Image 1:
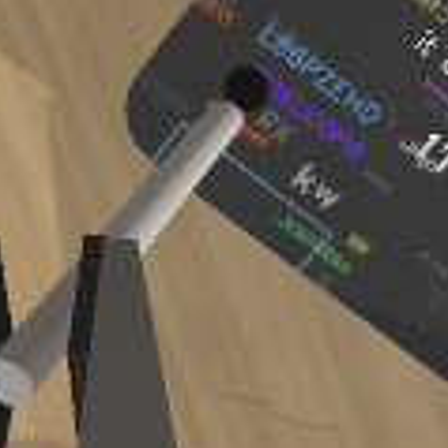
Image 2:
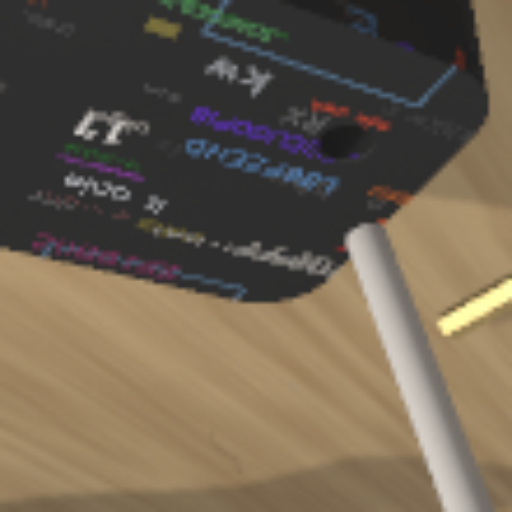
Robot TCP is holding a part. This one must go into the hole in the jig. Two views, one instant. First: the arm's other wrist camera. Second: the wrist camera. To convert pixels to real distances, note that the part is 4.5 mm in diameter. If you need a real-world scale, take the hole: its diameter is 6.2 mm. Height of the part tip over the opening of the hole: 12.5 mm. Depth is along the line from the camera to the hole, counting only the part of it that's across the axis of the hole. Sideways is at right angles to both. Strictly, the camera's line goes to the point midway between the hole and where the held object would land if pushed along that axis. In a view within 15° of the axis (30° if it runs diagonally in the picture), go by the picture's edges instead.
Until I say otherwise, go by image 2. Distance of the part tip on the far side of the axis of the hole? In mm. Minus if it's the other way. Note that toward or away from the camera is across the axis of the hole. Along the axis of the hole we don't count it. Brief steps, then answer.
Image 2: tip at [366, 237], hole at [346, 143]
Image 1: tip at [225, 117], hole at [245, 89]
Let g be the gap along the axis, d the offset away from image 2's camera, and s the offset to the right in image 2
s ≈ 0.9 mm
In image 2 it looks 10.1 mm out along the axis: 0.8 g + 0.6 d = 10.1
In image 1 it looks 4.1 mm out along the axis: 0.31 g - 0.9 d + 0.31 s = 4.1
Solving: g = 12.6 mm, d = 0.1 mm
Final answer: 0.1
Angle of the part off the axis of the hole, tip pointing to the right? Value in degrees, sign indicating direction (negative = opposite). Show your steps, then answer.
Tip at [366, 237]
30 mm back along its center line: [451, 463]
If it were straight, that would be at [396, 490]
The difference has a component of 57.2 px to the right
At about 10.08 px/mm, that's 57.2 / 10.08 = 5.7 mm
Its back end leans asin(5.7 / 30) = 11° that way, so its tip points to the left
Final answer: -11
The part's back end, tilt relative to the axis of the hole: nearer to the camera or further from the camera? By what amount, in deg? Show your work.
If it were straight, the part would be seen about 57° from end-on
It's seen about 51° from end-on
Its back end leans 57 - 51 = 6° nearer to the camera, so its tip points further from the camera
Final answer: 6 degrees nearer
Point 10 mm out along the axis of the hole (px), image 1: [235, 112]
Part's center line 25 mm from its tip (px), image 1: [145, 213]
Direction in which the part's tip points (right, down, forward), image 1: [0.33, -0.42, 0.85]
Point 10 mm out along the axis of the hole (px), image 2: [355, 218]
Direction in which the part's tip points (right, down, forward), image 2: [-0.33, -0.82, 0.47]
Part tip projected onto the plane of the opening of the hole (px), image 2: [355, 143]
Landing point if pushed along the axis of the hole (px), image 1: [238, 87]
